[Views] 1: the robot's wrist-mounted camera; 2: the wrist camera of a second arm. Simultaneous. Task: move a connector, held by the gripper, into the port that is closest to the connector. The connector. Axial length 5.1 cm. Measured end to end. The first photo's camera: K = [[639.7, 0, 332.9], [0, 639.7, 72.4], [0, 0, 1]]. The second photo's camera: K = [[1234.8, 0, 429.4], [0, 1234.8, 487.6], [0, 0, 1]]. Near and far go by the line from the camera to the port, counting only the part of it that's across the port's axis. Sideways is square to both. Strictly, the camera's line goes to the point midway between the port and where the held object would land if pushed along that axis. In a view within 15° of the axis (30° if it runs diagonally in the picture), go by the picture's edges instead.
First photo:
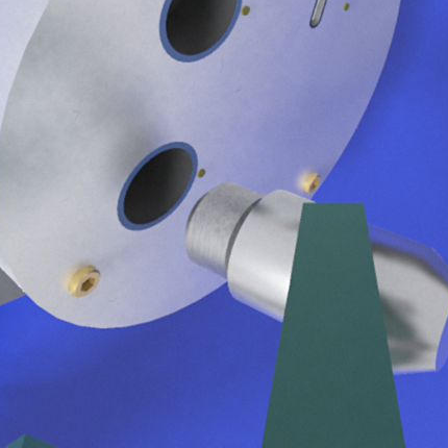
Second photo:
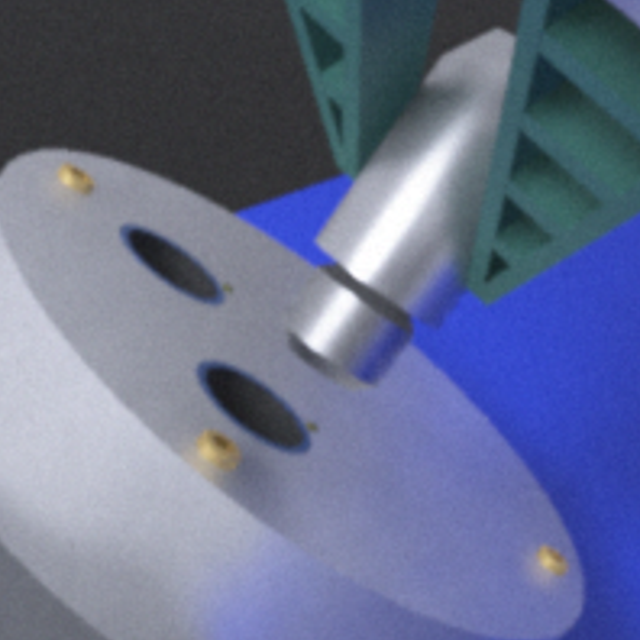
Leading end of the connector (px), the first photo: (205, 218)
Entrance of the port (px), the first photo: (159, 186)
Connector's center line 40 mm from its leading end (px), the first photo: (389, 300)
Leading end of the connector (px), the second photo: (320, 366)
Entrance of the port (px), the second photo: (254, 406)
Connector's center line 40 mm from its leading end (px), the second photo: (486, 130)
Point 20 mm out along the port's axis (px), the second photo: (337, 301)
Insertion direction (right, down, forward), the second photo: [-0.62, 0.71, 0.32]
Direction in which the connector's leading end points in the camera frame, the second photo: [-0.59, 0.80, 0.15]
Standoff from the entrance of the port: 11 mm
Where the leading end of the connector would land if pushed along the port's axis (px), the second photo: (276, 421)
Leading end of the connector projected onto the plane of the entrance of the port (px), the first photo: (169, 191)
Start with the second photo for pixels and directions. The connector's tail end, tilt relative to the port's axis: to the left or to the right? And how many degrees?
Left, 3.1 degrees
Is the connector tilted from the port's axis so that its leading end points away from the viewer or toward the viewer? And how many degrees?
Toward, 10.6 degrees
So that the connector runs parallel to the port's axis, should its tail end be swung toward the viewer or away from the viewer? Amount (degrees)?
Toward, 10.6 degrees
